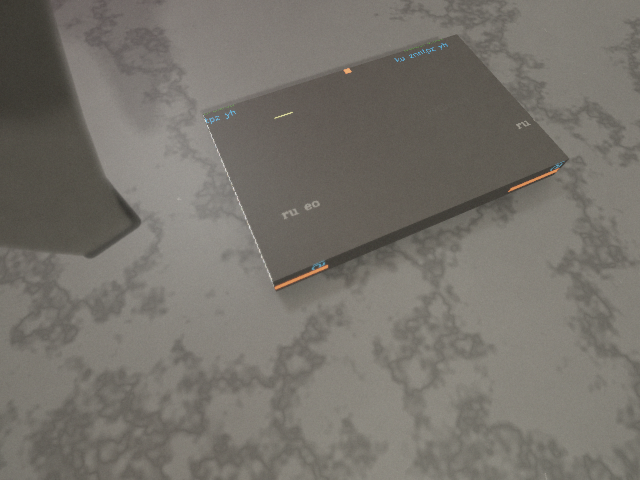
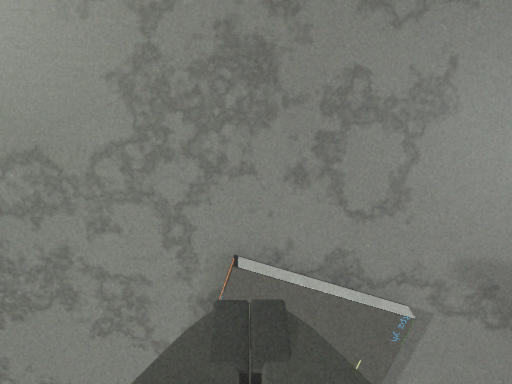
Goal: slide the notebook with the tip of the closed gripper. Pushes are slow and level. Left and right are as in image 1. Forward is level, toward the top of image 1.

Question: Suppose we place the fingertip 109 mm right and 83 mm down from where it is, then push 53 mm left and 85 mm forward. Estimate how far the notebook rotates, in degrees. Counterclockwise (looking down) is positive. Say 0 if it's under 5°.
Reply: -23
